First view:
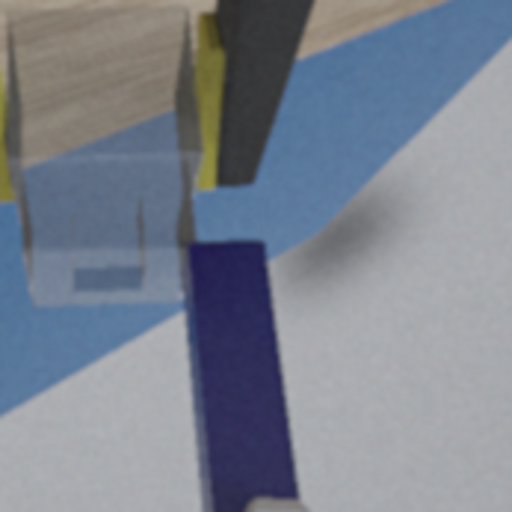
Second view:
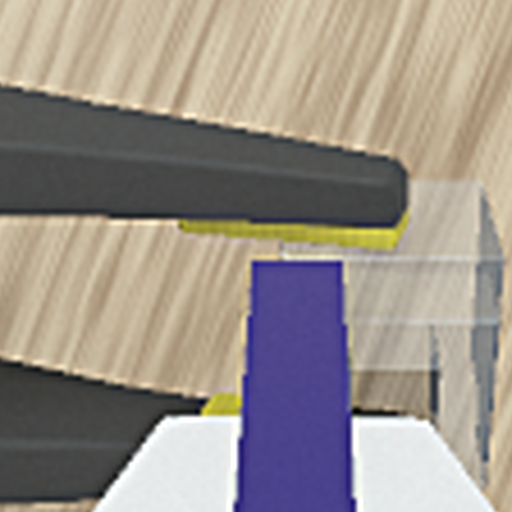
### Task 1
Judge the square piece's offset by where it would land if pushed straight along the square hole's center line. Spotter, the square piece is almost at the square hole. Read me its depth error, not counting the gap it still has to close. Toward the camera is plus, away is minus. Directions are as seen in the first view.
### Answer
+8.0 mm
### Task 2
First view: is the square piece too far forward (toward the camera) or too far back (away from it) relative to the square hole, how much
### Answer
too far forward, 8.0 mm
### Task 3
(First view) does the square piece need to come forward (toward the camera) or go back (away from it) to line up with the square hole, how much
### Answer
back, 8.0 mm
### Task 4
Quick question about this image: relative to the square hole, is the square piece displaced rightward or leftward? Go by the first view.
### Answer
It's displaced rightward.
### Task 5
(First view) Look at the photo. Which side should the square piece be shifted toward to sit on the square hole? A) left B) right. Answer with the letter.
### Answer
A
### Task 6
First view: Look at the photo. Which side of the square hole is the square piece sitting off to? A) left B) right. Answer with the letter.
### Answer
B
